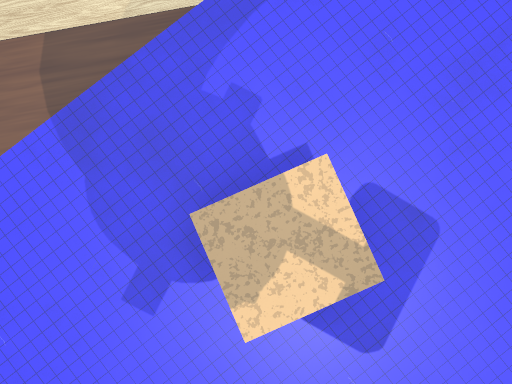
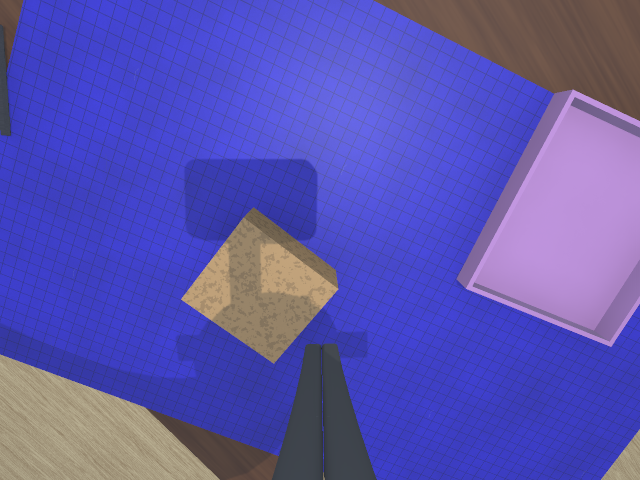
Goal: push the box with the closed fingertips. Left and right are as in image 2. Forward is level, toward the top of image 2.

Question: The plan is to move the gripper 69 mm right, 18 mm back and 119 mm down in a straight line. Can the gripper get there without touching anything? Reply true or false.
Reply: true
